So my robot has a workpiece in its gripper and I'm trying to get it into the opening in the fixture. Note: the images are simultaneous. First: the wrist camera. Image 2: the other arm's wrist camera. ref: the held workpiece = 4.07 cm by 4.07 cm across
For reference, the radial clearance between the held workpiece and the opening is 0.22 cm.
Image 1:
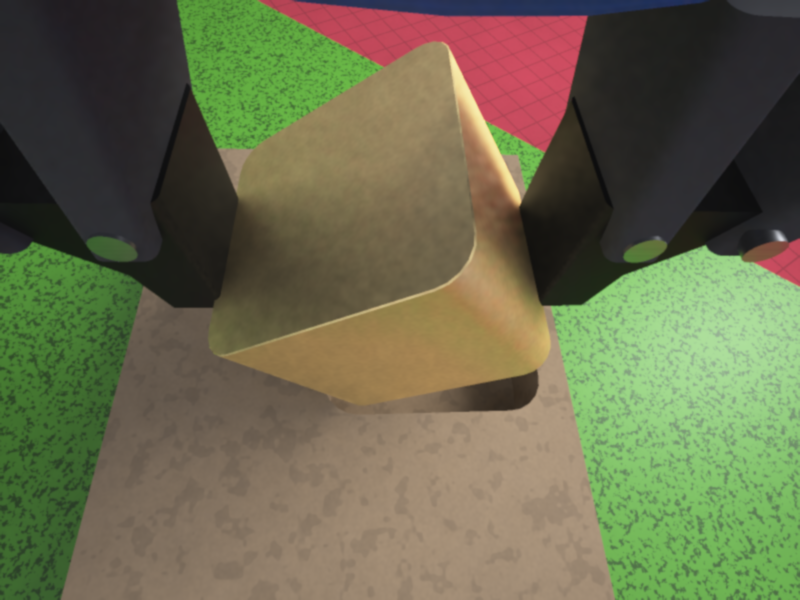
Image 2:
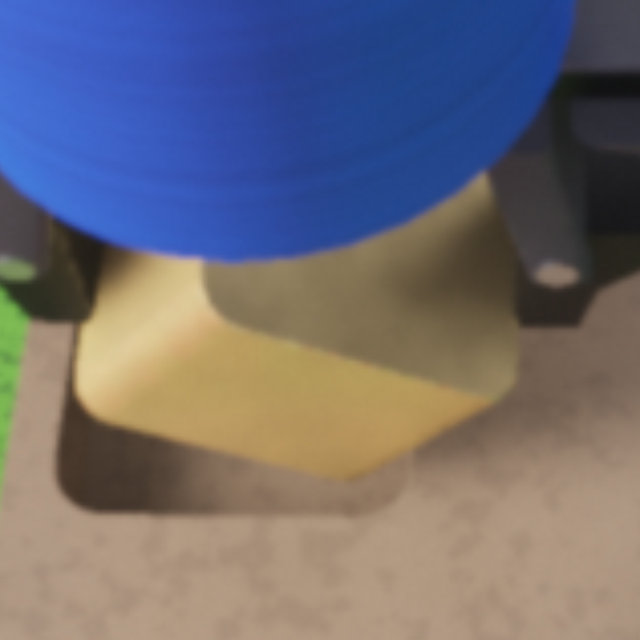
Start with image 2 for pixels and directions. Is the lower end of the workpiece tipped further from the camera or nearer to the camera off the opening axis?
further
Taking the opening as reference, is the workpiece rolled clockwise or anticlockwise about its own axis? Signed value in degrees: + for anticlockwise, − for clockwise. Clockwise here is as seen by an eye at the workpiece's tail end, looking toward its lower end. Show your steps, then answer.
Across its lower end, its midline runs from [93, 255] to [383, 340]
Matched to the opening, that would run from [93, 255] to [383, 340]
So it's rolled about 0°
=> 0
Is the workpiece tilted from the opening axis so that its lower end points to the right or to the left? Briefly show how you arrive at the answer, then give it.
Lower end at [243, 299]
10 mm back along its center line: [281, 270]
If it were straight, that would be at [234, 260]
The difference has a component of 43.9 px to the right
At about 8.32 px/mm, that's 43.9 / 8.32 = 5.3 mm
Its tail end leans asin(5.3 / 10) = 32° that way, so its lower end points to the left
=> left
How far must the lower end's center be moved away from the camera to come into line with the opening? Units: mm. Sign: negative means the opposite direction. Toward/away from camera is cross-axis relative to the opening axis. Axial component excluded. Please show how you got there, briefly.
Image 2: lower end at [243, 299], opening at [244, 351]
Image 1: lower end at [430, 291], opening at [428, 311]
Let g be the gap along the axis, d the offset away from image 2's camera, and s the offset to the right in image 2
s ≈ 1.5 mm
In image 2 it looks 6.2 mm out along the axis: 0.46 g + 0.89 d - 0.01 s = 6.2
In image 1 it looks 4.0 mm out along the axis: 0.45 g - 0.73 d - 0.52 s = 4.0
Solving: g = 11.9 mm, d = 0.8 mm
=> -0.8
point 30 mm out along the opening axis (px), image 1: [451, 230]
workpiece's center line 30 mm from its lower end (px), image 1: [334, 202]
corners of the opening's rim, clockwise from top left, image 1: [330, 228], [511, 230], [544, 409], [322, 415]
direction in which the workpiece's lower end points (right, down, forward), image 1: [0.51, 0.39, 0.77]
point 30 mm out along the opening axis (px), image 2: [215, 237]
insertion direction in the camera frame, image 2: [0.00, 0.56, 0.83]
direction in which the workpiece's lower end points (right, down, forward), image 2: [-0.56, 0.43, 0.71]
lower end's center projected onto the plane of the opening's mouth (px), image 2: [254, 342]
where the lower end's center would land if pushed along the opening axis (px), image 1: [423, 316]
